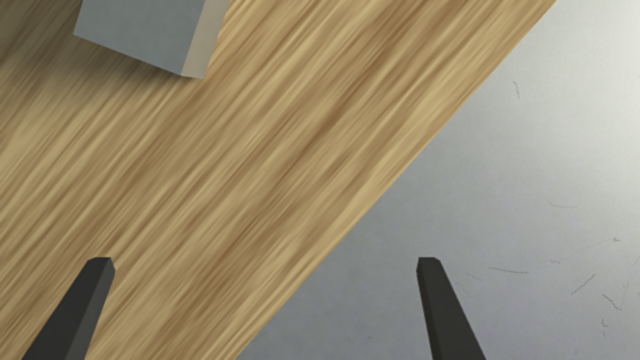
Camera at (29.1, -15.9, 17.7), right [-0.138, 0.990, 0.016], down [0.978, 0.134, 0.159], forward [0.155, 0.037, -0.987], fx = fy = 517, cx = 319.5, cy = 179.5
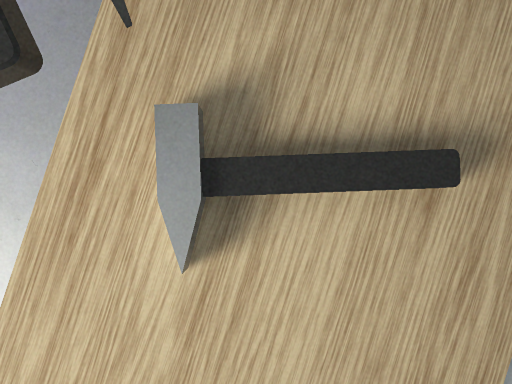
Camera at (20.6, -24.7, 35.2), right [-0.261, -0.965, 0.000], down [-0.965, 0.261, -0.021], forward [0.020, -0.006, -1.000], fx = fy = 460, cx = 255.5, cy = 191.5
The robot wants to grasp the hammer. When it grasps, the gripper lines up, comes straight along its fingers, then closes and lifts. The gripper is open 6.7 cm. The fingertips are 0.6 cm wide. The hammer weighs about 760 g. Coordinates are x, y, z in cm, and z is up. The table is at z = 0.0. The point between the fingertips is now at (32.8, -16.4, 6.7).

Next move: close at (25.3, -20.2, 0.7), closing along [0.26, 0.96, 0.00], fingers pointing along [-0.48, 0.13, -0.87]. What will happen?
It's held firmly, and lifts cleanly.
